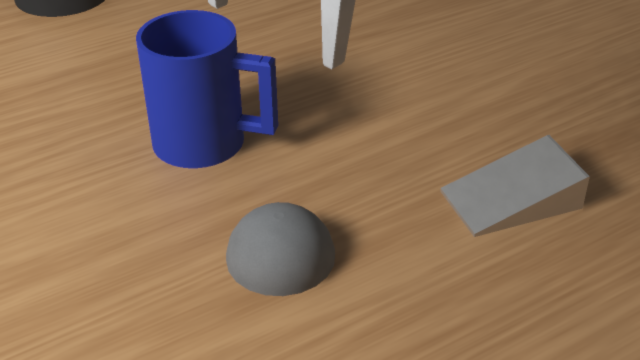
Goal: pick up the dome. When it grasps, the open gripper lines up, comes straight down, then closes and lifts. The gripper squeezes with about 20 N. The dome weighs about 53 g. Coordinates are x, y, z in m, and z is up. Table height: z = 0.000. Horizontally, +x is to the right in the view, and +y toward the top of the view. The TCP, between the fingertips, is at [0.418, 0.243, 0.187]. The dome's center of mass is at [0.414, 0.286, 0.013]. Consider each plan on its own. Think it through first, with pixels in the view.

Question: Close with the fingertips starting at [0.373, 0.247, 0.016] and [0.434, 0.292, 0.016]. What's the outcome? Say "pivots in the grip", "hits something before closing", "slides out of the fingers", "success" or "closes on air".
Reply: Open fingertips: [210, 282] and [313, 231]
Their height above the table: 0.016 m
Way in: a finger hits the dome at [310, 215].
Answer: hits something before closing

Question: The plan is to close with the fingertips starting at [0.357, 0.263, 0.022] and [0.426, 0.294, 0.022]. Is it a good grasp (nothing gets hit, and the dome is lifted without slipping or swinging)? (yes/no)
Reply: Open fingertips: [184, 256] and [300, 221]
Their height above the table: 0.022 m
Way in: a finger hits the dome at [301, 213].
Answer: no

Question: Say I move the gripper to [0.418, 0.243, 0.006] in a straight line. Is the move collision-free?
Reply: Path of the gripper's tip: [273, 33] to [285, 298]
Height above the table: 0.187 m to 0.006 m
After 0.163 m, a finger hits the dome at [245, 243].
Answer: No.
